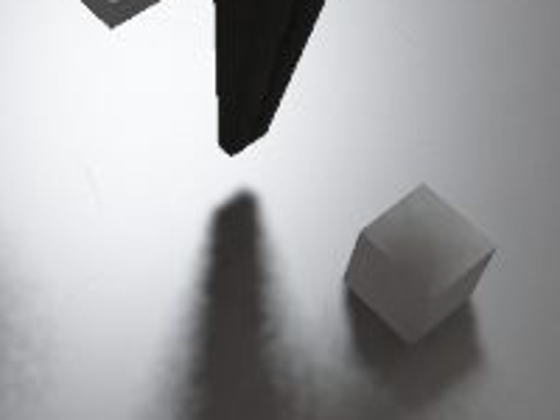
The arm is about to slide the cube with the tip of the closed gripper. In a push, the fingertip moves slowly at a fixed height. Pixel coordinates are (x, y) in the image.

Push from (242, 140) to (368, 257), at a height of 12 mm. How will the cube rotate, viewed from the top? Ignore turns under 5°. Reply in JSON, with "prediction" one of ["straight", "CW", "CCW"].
{"prediction": "CCW"}
